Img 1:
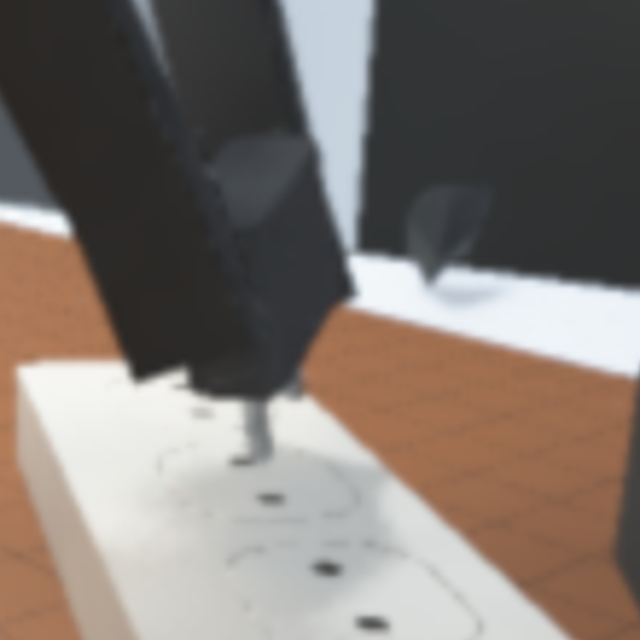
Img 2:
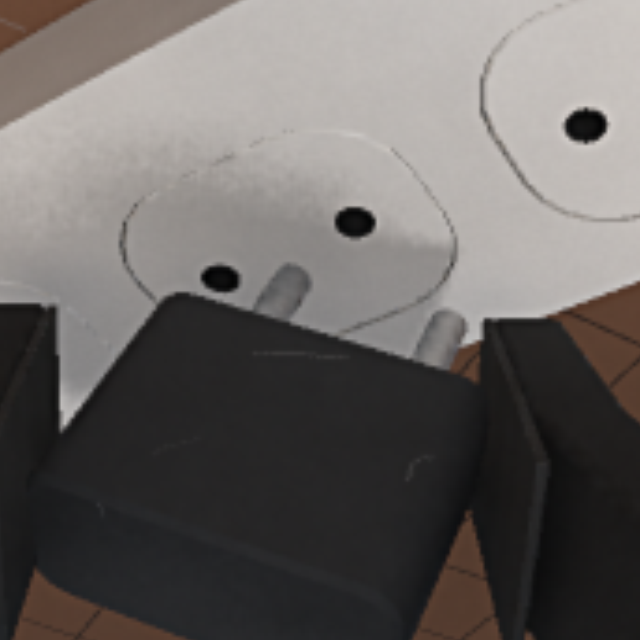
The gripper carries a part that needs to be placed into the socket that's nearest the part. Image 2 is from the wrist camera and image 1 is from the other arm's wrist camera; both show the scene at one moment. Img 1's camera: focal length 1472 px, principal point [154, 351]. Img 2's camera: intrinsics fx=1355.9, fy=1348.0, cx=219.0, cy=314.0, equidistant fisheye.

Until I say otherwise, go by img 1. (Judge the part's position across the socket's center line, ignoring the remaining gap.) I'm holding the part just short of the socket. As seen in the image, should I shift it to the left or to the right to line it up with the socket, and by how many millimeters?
To the left, 3.4 mm
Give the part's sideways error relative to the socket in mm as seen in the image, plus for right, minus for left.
+3.4 mm
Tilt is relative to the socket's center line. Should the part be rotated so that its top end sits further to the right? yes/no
yes
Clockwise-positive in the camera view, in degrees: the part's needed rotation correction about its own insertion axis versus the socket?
-34°
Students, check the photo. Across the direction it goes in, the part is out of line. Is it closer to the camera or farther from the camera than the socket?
Farther
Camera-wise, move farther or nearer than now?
Nearer
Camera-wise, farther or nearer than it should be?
Farther
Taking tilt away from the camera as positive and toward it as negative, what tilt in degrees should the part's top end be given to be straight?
+16°
